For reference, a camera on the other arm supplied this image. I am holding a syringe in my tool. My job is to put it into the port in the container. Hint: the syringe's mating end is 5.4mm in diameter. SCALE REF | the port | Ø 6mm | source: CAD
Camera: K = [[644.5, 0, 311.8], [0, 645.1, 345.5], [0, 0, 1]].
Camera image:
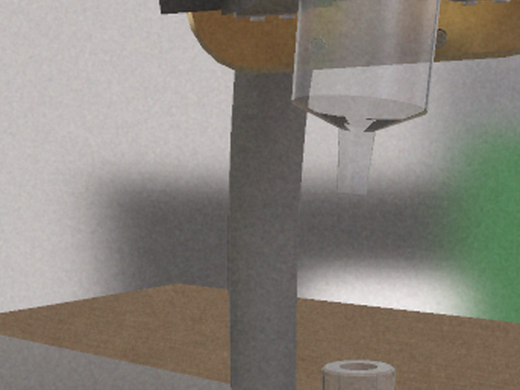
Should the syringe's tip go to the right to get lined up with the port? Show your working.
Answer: Tip at (351, 194), port at (358, 366)
Gap along the axis ≈ 26.3 mm
Pushed straight in, it lands at (350, 366)
Its miss has a component of 8.2 px to the left
Scale that way ≈ 6.41 px/mm
Offset = 8.2 / 6.41 = 1.3 mm
=> yes

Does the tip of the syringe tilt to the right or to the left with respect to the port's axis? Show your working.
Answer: Tip at (351, 194)
20 mm back along its center line: (364, 50)
If it were straight, that would be at (352, 51)
The difference has a component of 12.4 px to the right
At about 6.98 px/mm, that's 12.4 / 6.98 = 1.8 mm
Its rear end leans asin(1.8 / 20) = 5° that way, so its tip points to the left
=> left

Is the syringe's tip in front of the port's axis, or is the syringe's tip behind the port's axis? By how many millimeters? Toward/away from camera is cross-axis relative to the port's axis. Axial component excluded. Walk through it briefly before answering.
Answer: Tip at (351, 194), port at (358, 366)
Gap along the axis ≈ 26.3 mm
Pushed straight in, it lands at (350, 366)
Its miss has a component of 0.5 px toward the viewer
Scale that way ≈ 1.25 px/mm
Offset = 0.5 / 1.25 = 0.4 mm
=> 0.4 mm in front

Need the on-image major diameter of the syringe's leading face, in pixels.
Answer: 29

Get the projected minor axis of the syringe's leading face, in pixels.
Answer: 1

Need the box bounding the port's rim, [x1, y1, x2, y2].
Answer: [339, 362, 377, 370]

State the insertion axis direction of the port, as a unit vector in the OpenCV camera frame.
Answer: [0.00, 0.99, 0.16]
